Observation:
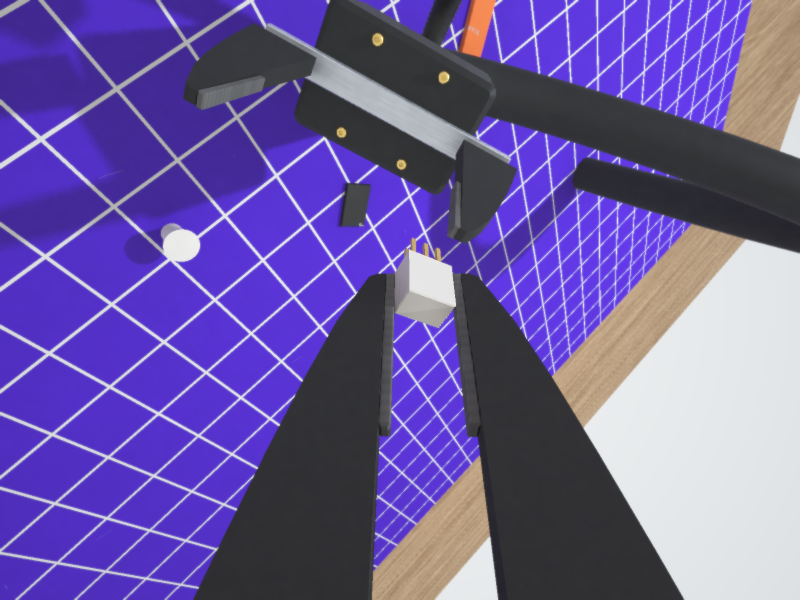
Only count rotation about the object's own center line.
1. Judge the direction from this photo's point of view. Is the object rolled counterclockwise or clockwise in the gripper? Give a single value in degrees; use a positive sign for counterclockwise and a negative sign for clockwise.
-26
